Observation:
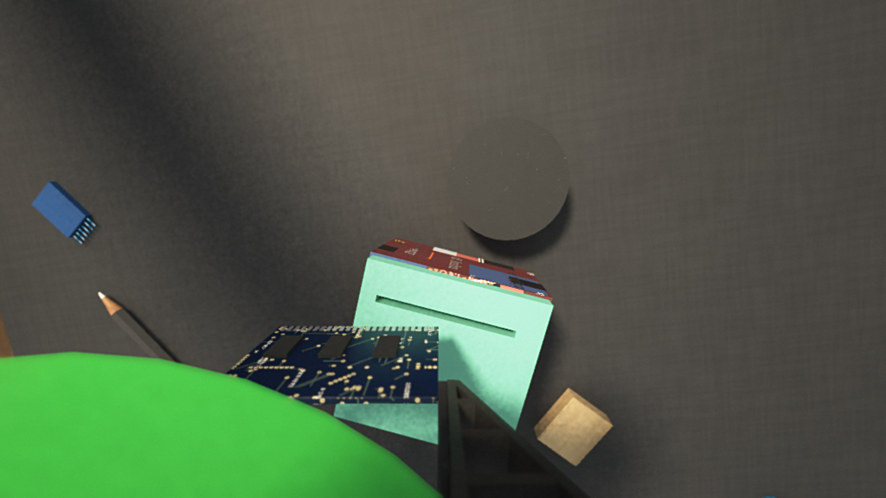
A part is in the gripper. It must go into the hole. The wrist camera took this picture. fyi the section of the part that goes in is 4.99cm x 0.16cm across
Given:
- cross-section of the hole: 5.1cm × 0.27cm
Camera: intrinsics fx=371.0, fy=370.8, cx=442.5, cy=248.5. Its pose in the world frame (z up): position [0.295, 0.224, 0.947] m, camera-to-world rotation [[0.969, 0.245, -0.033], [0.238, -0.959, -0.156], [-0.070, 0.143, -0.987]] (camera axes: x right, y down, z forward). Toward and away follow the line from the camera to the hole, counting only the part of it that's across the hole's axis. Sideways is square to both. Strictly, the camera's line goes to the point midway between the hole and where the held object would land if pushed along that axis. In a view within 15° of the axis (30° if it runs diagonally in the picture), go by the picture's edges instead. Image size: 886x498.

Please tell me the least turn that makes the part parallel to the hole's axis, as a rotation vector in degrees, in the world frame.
[0, -5, 0]

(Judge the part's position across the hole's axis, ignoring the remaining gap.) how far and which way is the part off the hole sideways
24 mm left

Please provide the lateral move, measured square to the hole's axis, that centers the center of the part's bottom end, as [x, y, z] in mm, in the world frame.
[25.5, 5.5, 0.0]

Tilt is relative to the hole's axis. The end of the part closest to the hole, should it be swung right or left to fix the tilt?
It should be swung right.

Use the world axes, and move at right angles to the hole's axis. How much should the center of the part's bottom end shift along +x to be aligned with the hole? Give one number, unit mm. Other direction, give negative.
25

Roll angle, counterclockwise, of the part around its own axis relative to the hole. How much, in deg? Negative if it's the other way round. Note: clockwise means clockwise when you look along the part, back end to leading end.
14

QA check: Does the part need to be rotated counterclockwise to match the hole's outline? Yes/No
No

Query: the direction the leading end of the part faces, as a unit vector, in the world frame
[-0.08, 0.00, -1.00]

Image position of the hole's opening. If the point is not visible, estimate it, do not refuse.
(445, 316)

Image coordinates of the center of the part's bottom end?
(359, 328)

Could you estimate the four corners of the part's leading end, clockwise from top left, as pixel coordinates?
(281, 326), (436, 326), (436, 330), (282, 330)

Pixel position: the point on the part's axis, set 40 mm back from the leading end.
(319, 399)

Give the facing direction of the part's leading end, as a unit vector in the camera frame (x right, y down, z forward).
[-0.01, -0.16, 0.99]

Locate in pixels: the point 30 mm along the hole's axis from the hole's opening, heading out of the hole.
(438, 351)

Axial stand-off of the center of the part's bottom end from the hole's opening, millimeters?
16 mm

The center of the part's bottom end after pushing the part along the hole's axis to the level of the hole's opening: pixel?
(372, 312)
